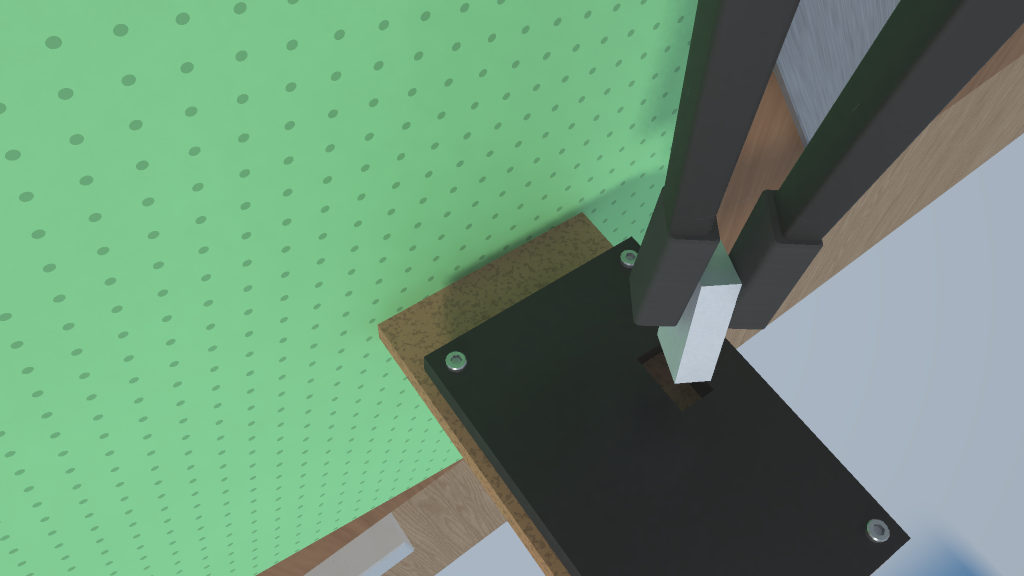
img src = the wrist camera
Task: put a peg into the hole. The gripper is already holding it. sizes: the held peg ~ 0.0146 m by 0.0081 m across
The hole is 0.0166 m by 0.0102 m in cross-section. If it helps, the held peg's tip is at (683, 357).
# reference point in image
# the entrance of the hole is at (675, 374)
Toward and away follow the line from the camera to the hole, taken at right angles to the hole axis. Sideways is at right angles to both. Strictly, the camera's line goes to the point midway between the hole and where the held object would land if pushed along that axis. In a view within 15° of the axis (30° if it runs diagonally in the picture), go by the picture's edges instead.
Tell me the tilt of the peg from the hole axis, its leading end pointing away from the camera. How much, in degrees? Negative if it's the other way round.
-11
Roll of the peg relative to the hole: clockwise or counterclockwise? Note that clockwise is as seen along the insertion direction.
Clockwise
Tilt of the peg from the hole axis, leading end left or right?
Right
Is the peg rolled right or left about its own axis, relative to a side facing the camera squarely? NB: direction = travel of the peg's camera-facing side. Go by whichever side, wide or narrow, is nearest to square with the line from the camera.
Right
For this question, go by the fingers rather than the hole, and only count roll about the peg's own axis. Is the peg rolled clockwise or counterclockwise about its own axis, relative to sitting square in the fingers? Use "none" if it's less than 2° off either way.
Counterclockwise
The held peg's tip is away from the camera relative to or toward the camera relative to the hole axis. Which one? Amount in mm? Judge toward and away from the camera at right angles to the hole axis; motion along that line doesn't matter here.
Toward, 3.0 mm
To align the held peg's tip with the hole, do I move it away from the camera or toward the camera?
Away
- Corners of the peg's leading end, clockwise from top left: (657, 334), (691, 331), (710, 380), (674, 383)
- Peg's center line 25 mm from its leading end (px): (706, 275)
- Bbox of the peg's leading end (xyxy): [657, 331, 710, 383]
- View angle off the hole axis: 30°
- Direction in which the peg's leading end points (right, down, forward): [-0.04, 0.72, 0.69]
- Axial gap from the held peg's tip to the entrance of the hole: 13.7 mm
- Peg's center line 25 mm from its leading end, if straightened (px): (715, 299)
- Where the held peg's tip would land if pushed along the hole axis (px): (668, 383)
